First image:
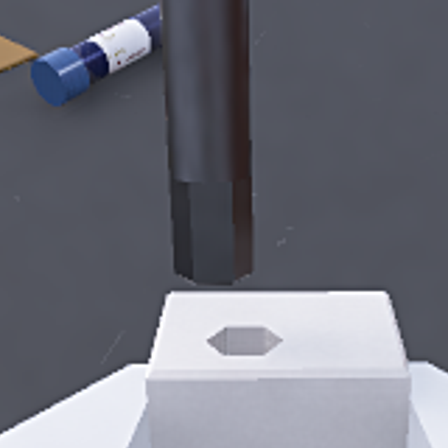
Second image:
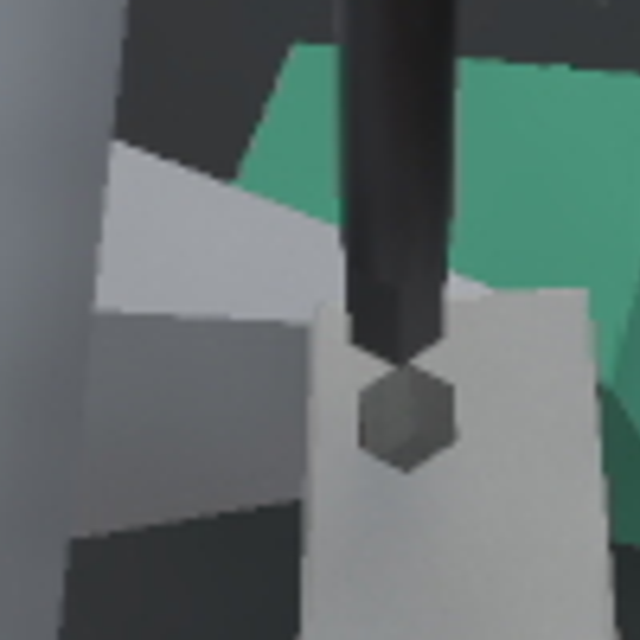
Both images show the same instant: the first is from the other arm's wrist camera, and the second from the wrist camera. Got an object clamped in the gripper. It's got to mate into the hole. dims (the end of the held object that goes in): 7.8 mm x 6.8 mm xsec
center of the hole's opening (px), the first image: (244, 340)
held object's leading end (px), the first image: (214, 276)
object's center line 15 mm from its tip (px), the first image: (208, 120)
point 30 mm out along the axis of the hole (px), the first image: (235, 30)
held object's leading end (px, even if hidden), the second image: (395, 318)
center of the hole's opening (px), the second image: (406, 416)
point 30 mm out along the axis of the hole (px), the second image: (370, 144)
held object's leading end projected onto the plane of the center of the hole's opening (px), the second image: (403, 378)
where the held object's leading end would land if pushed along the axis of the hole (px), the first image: (217, 341)
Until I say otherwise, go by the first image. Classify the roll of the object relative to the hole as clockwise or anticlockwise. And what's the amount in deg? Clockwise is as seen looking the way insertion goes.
3° anticlockwise
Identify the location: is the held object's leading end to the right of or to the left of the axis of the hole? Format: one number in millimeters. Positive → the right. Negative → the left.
-2.8
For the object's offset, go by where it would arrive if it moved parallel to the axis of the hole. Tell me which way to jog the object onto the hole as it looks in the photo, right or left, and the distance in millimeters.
Right, 2.8 millimeters
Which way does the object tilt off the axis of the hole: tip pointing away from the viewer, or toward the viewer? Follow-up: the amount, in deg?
5° toward
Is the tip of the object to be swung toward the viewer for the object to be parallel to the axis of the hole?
no
